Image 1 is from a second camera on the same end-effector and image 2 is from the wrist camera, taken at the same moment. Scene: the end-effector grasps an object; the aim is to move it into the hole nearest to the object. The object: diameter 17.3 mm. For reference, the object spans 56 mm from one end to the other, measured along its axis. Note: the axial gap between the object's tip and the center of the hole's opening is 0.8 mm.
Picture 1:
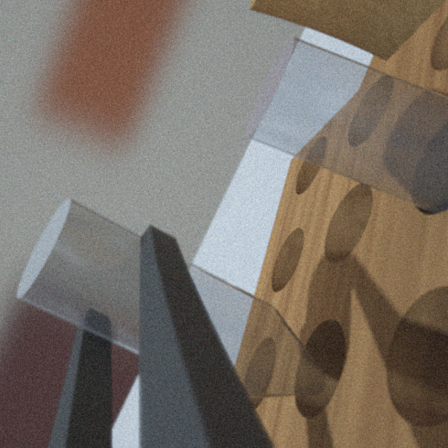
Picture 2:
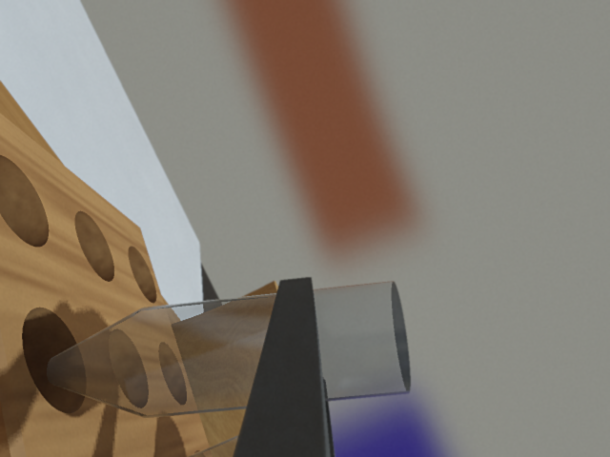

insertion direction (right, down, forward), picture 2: [-0.92, 0.38, -0.05]
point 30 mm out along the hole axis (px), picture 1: (171, 304)
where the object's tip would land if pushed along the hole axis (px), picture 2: (49, 372)
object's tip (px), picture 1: (317, 382)
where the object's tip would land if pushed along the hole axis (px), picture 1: (321, 384)
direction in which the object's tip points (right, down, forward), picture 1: [0.85, 0.47, 0.22]
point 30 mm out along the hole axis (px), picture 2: (222, 291)
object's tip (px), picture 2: (54, 370)
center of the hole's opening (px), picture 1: (318, 366)
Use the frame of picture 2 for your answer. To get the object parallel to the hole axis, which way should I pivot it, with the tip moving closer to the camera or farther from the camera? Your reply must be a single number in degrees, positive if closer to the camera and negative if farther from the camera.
5.1
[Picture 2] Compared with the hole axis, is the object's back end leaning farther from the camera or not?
no
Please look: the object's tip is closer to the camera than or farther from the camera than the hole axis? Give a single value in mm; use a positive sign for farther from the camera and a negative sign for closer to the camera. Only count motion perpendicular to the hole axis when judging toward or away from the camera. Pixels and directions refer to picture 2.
-4
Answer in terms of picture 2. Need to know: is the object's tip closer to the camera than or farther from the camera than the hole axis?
closer
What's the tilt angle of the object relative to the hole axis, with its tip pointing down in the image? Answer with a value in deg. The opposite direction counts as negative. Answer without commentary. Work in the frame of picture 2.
-16.1
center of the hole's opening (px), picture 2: (56, 358)
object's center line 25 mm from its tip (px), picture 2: (205, 355)
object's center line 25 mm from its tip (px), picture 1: (204, 326)
